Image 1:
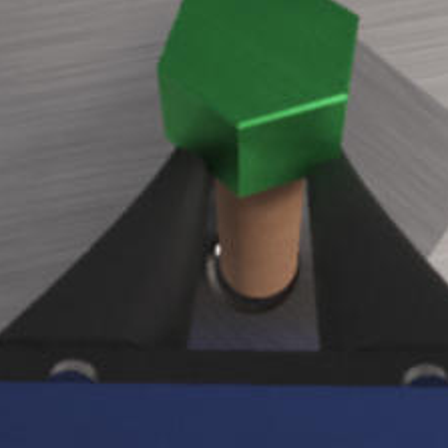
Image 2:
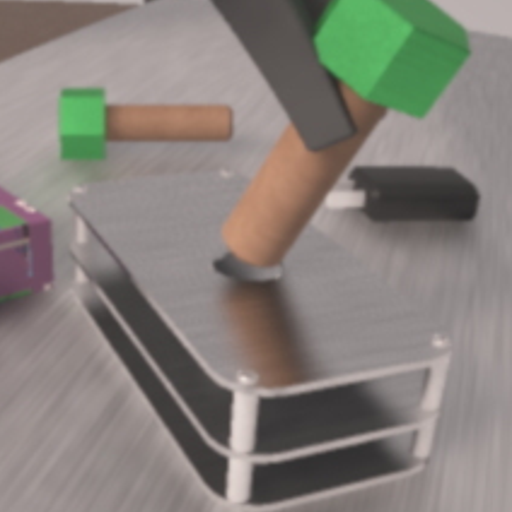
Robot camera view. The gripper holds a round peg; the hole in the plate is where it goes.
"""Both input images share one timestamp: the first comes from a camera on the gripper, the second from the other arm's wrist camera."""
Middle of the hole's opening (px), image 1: (253, 263)
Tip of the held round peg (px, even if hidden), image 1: (258, 263)
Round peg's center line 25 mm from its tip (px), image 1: (259, 206)
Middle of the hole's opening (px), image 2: (248, 262)
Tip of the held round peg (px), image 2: (248, 249)
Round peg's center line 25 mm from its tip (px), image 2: (297, 176)
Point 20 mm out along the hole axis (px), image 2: (253, 190)
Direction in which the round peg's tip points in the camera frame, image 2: [-0.43, 0.59, 0.68]
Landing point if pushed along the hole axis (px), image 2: (247, 264)
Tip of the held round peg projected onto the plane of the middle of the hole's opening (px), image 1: (258, 262)

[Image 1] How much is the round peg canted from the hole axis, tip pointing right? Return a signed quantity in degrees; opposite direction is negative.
1

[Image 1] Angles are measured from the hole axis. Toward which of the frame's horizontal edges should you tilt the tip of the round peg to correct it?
Toward the top edge

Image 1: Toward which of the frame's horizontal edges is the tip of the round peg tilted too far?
Toward the bottom edge

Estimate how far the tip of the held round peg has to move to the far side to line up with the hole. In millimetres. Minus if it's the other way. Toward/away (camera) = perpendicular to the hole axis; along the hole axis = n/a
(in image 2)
1

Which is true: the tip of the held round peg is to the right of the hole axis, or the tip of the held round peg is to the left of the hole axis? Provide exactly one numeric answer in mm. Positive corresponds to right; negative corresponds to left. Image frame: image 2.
0

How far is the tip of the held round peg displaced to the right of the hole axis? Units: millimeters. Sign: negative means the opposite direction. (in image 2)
0
